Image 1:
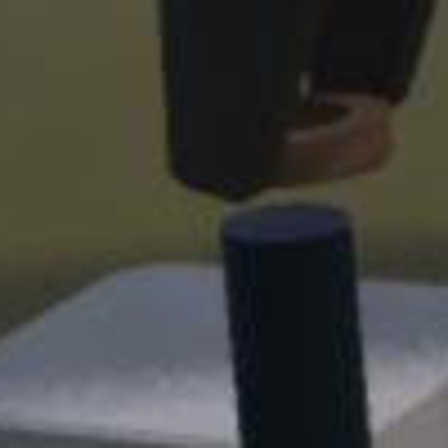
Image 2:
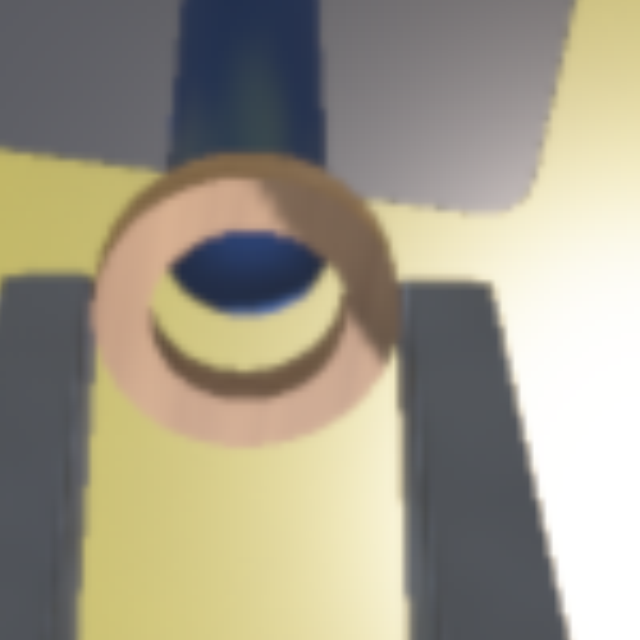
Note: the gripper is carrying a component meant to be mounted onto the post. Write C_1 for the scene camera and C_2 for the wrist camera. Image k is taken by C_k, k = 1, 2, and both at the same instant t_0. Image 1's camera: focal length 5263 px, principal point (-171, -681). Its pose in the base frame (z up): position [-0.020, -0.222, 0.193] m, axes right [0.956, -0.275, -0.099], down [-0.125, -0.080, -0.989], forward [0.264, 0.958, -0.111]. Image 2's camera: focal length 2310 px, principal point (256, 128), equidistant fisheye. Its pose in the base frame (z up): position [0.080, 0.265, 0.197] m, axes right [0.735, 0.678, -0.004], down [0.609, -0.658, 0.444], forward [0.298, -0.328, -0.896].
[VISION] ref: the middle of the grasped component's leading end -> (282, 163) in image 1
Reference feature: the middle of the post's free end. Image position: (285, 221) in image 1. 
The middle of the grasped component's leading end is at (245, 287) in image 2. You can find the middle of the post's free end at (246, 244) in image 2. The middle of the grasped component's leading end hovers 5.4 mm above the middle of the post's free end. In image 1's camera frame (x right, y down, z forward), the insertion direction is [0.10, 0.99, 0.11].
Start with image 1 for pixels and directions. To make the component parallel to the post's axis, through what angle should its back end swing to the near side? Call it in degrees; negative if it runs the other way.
+3
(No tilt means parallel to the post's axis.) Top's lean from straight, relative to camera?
3° away from the camera.
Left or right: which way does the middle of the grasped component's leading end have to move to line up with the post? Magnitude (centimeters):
0.0 cm
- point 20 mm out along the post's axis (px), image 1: (264, 2)
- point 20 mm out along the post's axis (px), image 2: (244, 403)
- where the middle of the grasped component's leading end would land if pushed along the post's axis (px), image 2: (246, 247)
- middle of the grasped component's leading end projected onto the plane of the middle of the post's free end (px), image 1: (287, 222)
